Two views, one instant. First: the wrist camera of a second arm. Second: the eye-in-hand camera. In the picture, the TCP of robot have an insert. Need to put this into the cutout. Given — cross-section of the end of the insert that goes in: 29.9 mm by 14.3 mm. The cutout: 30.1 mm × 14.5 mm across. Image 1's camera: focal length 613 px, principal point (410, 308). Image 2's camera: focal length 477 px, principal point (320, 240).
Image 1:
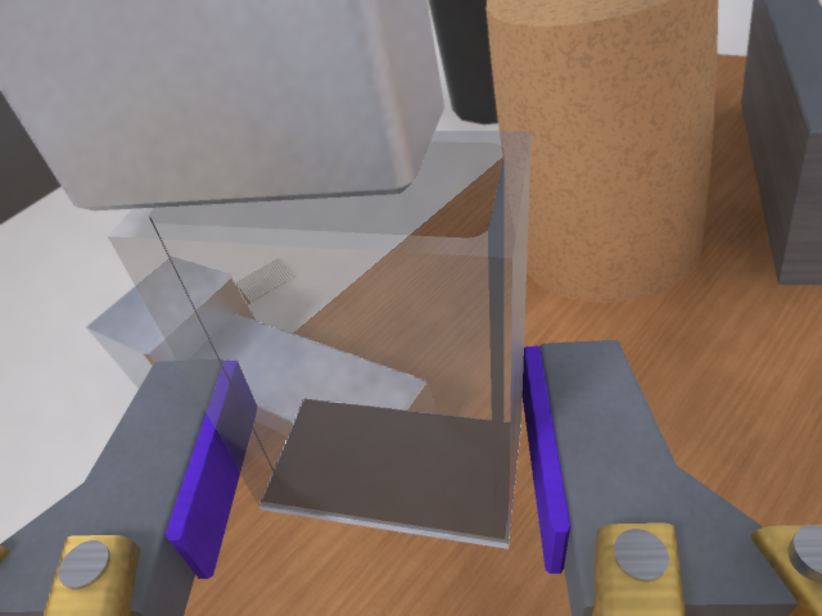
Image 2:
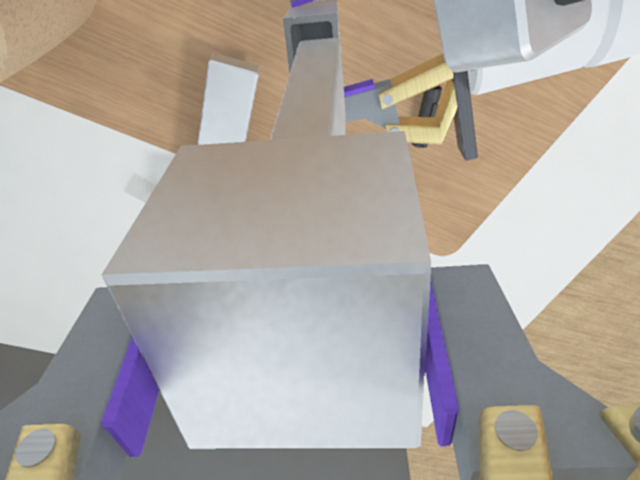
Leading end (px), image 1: (263, 163)
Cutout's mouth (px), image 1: (329, 181)
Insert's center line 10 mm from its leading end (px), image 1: (217, 44)
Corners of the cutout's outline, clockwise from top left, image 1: (213, 138), (506, 142), (486, 238), (142, 222)
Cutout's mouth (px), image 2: (315, 68)
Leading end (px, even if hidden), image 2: (323, 82)
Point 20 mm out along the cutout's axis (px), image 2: (312, 82)
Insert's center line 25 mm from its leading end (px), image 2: (319, 110)
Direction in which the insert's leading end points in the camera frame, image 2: [0.05, -0.61, 0.79]
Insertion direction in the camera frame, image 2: [0.03, -0.53, 0.85]
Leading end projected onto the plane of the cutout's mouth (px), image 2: (323, 80)
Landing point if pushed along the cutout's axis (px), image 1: (273, 196)
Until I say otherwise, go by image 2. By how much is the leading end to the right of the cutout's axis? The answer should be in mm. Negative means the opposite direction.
+3.0
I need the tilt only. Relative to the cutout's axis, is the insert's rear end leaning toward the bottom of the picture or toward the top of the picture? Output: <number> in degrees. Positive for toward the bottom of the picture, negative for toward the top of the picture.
+6
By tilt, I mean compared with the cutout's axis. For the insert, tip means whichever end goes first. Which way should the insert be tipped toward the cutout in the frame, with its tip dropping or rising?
dropping
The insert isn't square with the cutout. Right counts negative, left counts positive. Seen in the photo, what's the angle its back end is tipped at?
2°
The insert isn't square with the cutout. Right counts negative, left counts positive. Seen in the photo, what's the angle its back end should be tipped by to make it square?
-2°
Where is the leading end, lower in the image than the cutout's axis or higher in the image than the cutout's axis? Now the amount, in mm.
4.2 mm lower
